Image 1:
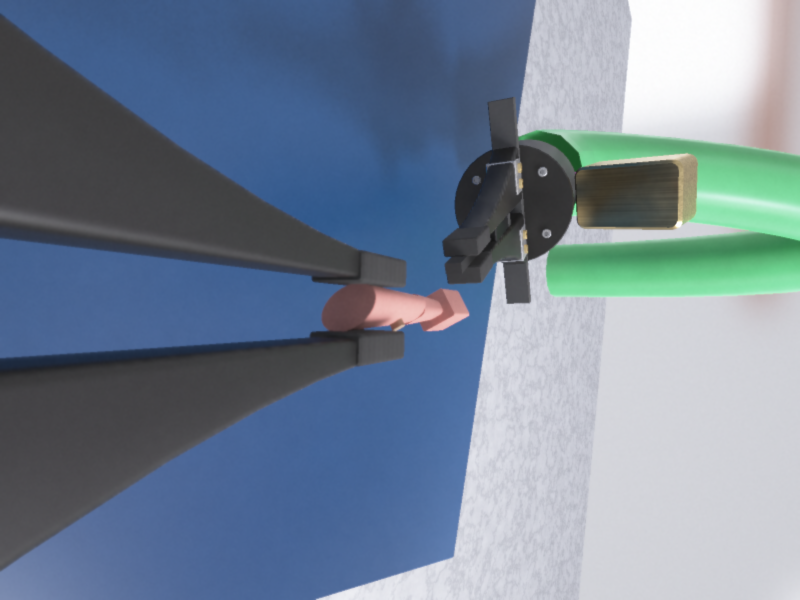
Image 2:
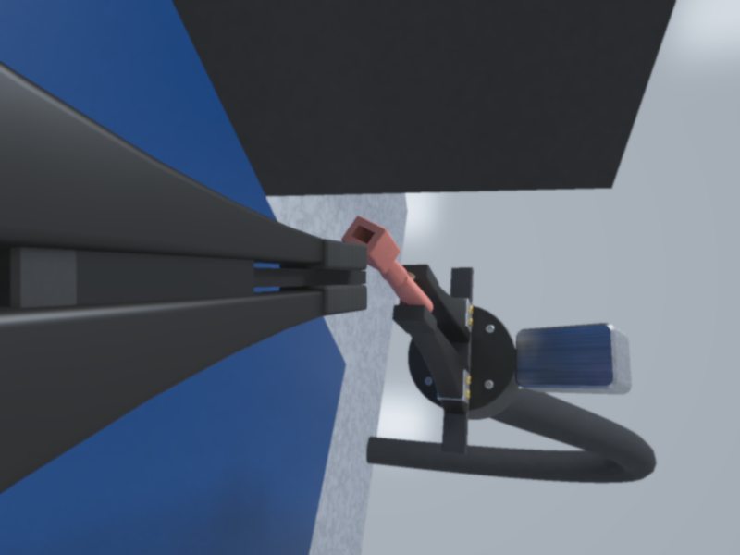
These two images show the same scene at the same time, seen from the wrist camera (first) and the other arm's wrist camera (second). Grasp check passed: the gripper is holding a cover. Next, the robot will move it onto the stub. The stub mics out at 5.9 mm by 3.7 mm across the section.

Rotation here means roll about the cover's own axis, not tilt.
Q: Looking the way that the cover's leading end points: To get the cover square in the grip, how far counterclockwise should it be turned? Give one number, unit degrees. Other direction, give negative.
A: -29

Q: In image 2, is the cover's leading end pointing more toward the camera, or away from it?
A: Toward

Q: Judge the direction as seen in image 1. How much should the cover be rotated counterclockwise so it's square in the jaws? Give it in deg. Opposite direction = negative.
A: -29

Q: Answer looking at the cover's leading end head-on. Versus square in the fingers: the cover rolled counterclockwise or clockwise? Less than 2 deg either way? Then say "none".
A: Clockwise
